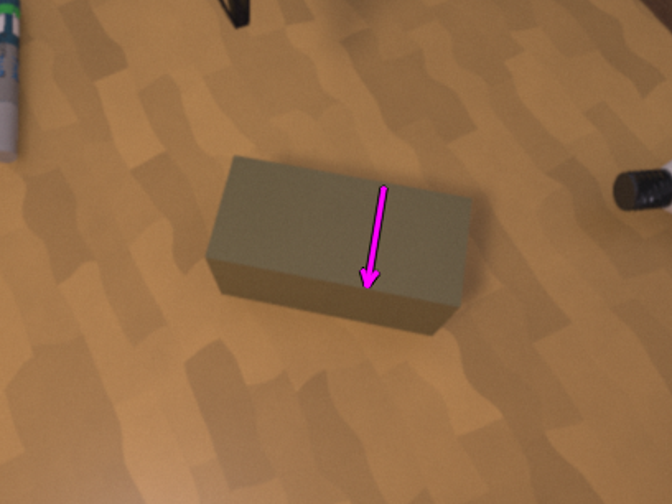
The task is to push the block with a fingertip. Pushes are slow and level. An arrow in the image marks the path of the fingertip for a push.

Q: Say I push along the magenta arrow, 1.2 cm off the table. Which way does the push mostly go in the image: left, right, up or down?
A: down

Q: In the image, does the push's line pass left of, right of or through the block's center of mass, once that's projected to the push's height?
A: Right of it

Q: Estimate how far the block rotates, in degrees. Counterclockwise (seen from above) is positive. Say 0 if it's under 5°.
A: -29
